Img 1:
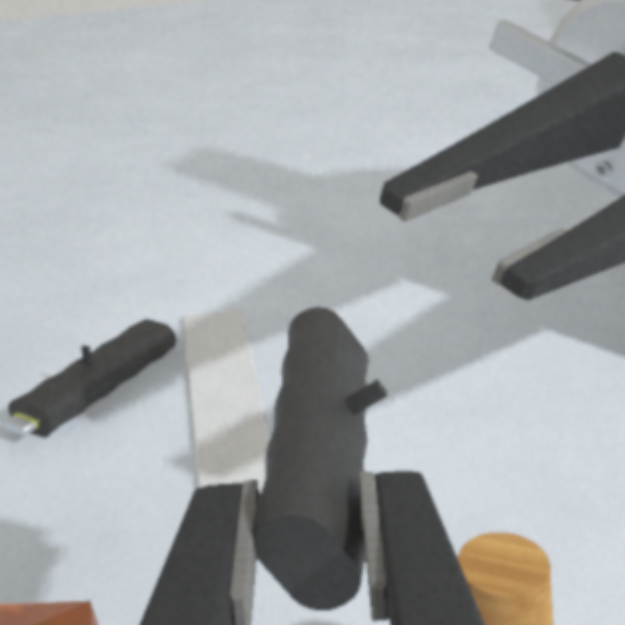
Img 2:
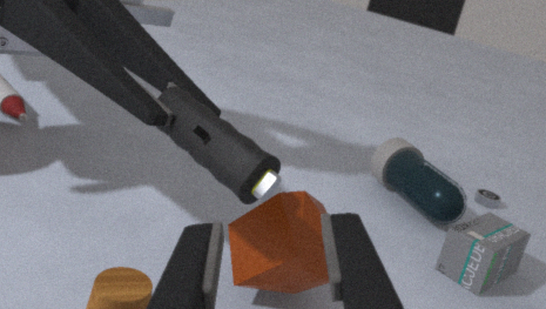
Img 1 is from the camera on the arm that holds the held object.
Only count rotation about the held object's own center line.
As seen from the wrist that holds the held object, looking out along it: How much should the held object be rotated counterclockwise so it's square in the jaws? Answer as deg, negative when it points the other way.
-32
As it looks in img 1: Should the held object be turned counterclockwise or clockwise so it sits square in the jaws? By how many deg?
Clockwise, 32 degrees
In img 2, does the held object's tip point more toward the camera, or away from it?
Toward
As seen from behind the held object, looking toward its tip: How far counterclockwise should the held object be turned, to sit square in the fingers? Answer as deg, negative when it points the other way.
-32
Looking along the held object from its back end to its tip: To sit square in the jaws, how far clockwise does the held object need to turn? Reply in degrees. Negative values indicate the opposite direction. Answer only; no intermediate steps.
32
